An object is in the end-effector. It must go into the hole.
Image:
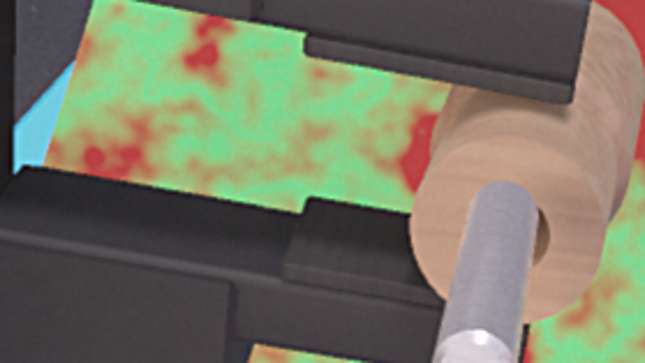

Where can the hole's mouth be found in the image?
(507, 233)
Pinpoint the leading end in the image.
(504, 212)
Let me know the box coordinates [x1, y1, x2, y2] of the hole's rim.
[464, 192, 549, 274]
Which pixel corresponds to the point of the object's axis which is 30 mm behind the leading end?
(480, 337)
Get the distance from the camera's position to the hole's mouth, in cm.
19.5 cm
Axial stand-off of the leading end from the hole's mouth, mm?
11 mm
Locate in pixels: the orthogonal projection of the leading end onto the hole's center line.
(494, 273)
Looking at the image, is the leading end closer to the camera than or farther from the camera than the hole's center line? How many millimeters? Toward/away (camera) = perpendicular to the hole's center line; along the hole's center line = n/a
Closer, 7 mm
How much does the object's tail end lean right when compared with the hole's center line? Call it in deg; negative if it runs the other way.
+3
